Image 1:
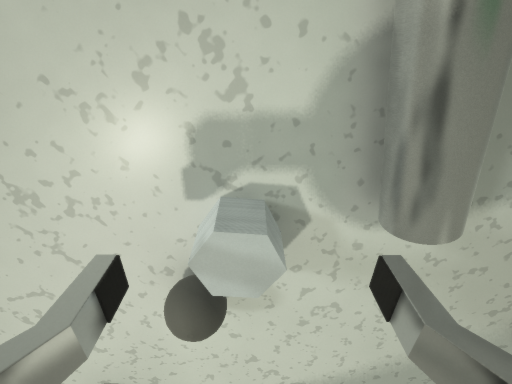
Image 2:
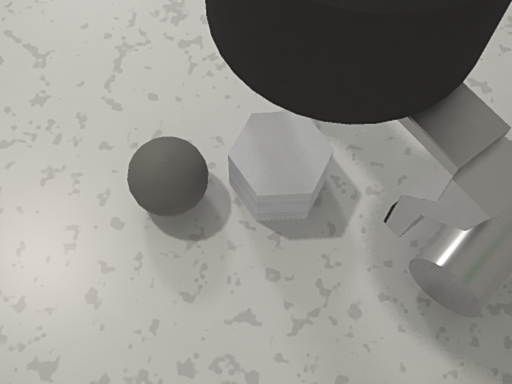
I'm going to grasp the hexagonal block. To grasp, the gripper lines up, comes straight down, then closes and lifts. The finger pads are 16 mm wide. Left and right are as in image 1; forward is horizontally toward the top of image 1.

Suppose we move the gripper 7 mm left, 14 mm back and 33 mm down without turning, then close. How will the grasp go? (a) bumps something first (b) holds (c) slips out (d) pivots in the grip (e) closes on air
b

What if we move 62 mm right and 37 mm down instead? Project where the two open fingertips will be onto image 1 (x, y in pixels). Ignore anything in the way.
(281, 214) and (465, 215)
